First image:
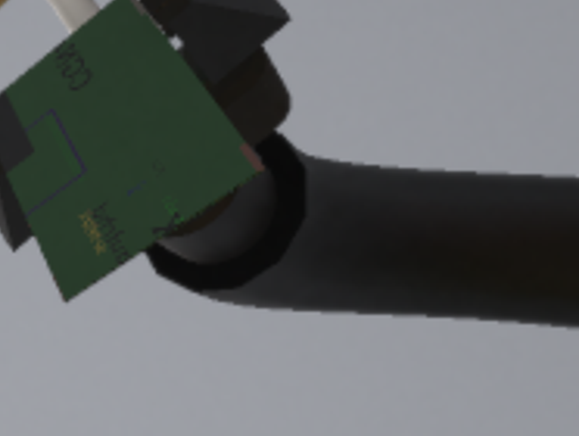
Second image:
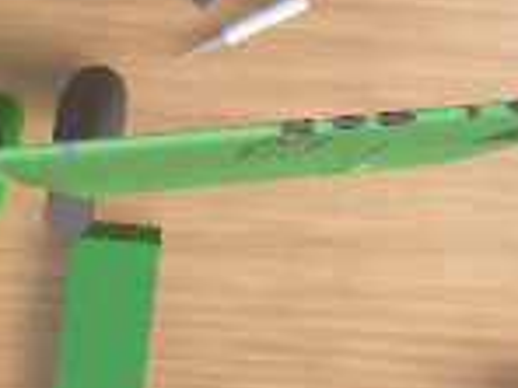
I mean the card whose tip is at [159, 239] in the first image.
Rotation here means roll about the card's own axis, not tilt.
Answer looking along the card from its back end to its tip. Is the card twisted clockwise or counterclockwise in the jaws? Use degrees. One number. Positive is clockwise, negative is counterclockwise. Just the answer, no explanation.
-6
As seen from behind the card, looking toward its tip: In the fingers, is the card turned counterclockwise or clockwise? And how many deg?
6° counterclockwise
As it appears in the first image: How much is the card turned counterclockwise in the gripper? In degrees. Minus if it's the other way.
-6
